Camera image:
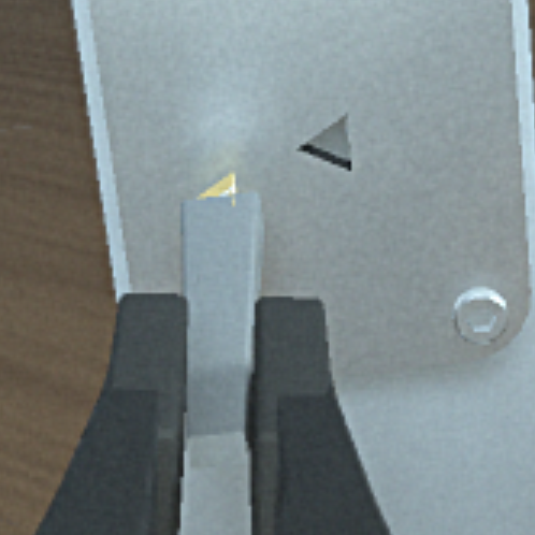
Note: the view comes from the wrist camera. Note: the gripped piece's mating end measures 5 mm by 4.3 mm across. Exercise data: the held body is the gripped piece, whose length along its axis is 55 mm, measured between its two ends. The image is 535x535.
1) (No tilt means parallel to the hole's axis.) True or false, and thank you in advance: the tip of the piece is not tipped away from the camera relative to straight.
True
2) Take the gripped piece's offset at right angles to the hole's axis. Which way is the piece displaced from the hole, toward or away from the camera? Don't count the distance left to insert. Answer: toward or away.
away
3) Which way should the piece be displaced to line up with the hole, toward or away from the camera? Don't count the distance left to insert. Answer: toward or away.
toward
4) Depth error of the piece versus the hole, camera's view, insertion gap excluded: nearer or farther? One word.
farther
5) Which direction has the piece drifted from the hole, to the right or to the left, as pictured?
It has drifted to the left.
